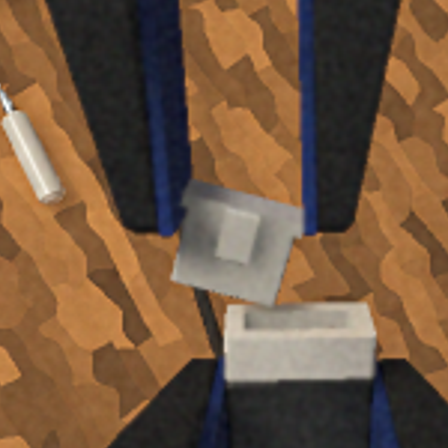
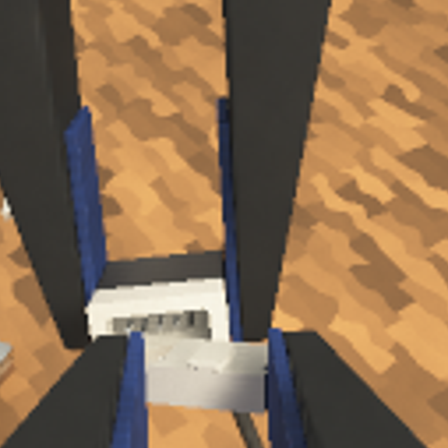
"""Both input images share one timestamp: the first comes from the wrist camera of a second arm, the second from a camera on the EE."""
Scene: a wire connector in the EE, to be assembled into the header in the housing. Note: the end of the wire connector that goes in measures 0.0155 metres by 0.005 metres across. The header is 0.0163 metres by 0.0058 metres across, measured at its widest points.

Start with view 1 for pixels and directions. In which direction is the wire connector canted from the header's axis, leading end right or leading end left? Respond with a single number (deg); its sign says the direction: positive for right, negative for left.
-15

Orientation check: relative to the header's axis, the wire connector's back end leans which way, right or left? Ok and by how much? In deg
15° right

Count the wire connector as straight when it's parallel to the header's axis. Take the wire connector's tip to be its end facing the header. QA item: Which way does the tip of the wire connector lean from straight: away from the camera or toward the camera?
The tip leans 6° away from the camera.

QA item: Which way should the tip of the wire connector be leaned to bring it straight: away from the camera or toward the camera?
The tip should be leaned 6° toward the camera.

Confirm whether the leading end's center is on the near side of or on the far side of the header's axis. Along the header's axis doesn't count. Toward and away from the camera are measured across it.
Far side

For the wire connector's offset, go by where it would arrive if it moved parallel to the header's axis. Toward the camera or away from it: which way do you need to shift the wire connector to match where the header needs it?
Toward

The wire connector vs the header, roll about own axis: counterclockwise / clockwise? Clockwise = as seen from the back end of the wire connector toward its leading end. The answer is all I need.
Clockwise

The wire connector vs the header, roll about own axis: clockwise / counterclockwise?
Clockwise
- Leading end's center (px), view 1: [224, 287]
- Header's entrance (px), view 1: [298, 320]
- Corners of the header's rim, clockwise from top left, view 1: [243, 312], [351, 310], [356, 328], [242, 330]
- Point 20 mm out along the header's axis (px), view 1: [299, 189]
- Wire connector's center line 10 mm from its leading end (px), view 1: [239, 228]
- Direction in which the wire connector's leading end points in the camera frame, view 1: [-0.26, 0.84, 0.47]
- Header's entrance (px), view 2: [158, 331]
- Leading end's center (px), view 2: [230, 356]
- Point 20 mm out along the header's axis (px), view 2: [147, 386]
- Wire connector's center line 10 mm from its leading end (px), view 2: [212, 378]
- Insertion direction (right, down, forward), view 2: [0.03, -0.27, 0.96]
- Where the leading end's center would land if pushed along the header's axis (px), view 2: [230, 346]
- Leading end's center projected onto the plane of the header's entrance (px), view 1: [225, 309]

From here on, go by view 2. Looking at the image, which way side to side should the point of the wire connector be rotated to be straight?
Left

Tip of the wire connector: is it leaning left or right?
Right.
